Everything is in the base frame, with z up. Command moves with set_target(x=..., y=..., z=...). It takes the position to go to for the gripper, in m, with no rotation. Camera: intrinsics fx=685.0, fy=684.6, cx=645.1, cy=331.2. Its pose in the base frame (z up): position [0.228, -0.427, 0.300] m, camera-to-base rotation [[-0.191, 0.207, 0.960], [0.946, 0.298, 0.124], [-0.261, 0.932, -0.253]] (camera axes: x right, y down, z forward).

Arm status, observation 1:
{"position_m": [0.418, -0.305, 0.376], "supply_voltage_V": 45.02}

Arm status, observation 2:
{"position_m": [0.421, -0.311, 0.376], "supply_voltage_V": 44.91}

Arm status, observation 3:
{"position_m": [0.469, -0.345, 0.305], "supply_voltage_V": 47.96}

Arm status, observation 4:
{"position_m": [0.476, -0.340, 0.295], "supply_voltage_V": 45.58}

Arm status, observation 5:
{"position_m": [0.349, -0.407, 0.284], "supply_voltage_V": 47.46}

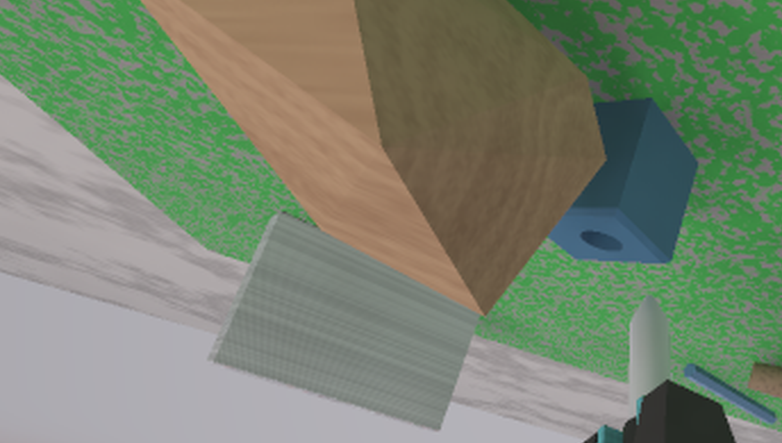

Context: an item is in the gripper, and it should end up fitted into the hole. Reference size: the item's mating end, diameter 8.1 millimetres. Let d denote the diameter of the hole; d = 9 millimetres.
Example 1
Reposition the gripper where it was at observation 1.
set_target(x=0.418, y=-0.305, z=0.376)
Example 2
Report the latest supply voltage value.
47.46 V
